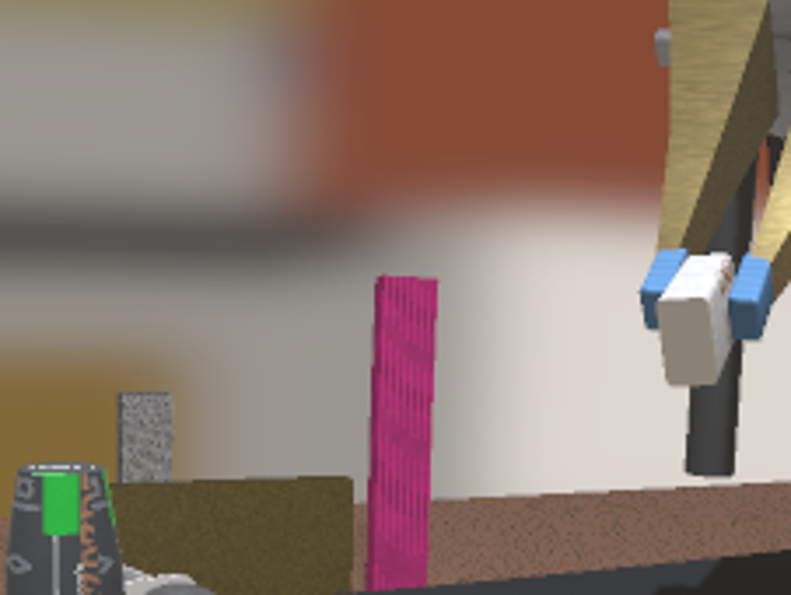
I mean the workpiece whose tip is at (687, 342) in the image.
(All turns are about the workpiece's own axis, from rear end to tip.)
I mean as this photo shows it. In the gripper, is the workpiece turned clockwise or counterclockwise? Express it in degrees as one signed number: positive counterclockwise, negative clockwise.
7
